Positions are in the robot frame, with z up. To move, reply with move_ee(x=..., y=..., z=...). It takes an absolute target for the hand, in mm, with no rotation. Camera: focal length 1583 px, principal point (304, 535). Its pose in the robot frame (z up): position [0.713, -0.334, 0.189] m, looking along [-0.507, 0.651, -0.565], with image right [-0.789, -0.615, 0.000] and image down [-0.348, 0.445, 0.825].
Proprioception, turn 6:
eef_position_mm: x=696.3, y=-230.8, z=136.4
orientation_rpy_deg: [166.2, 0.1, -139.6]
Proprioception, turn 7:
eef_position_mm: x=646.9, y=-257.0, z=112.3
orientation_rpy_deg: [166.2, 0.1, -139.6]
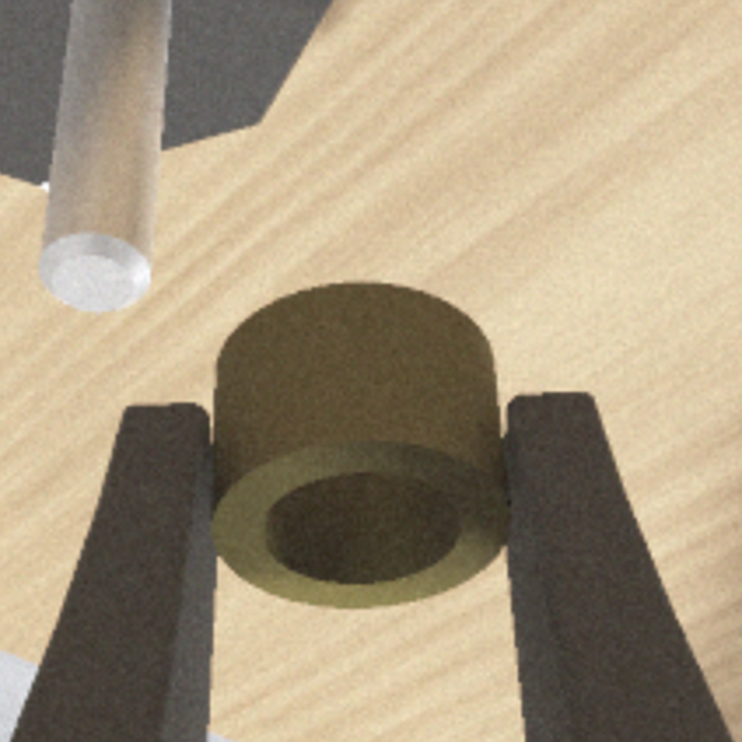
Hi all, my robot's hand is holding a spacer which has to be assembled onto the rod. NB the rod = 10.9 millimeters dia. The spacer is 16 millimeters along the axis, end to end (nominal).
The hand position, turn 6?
x=696.3, y=-230.8, z=136.4
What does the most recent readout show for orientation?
[166.2, 0.1, -139.6]
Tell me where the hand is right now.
x=646.9, y=-257.0, z=112.3
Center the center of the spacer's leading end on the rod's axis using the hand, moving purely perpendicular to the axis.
move_ee(x=659.2, y=-232.7, z=112.3)
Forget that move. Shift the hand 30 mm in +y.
move_ee(x=646.9, y=-227.0, z=112.3)
